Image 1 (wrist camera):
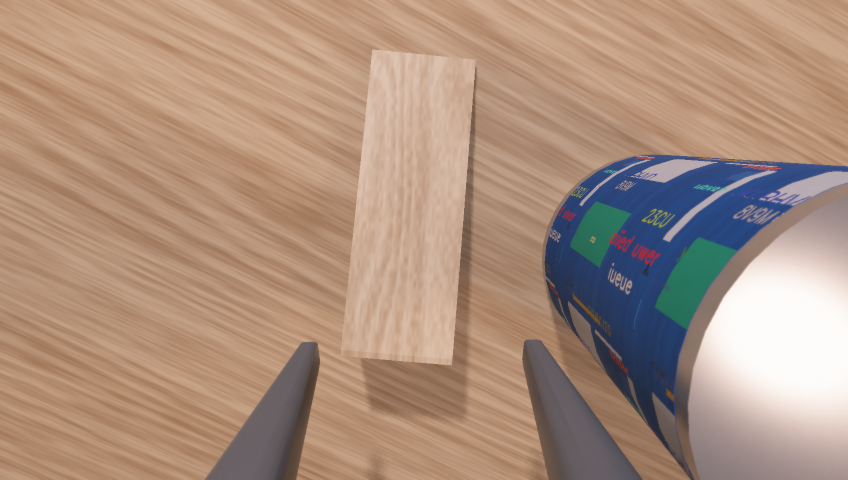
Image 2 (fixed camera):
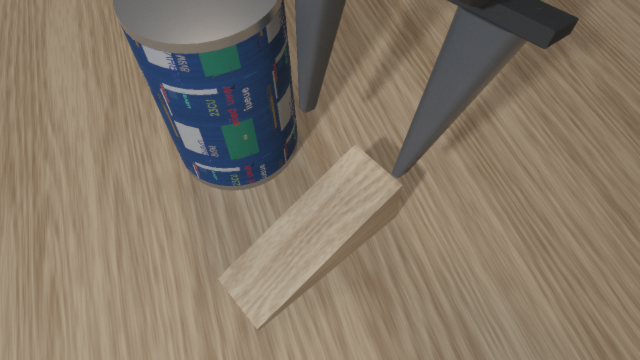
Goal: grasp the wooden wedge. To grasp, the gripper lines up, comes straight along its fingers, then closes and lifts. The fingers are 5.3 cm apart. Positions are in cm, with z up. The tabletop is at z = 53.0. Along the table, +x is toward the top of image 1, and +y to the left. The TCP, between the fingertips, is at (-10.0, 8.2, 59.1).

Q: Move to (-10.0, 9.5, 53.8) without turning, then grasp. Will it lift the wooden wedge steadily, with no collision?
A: Yes
